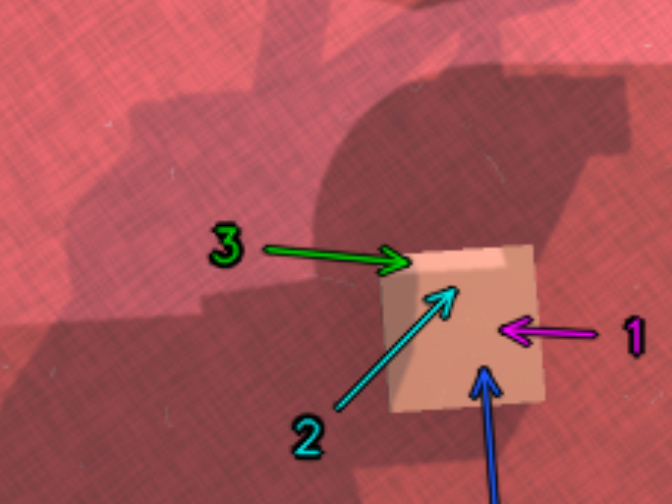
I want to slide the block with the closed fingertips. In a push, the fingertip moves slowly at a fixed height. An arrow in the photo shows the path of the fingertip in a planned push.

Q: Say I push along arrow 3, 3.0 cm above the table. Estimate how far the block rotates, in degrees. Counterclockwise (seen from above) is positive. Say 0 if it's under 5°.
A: -16

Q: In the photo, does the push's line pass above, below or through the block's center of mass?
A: Above it

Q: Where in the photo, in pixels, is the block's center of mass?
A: [458, 331]
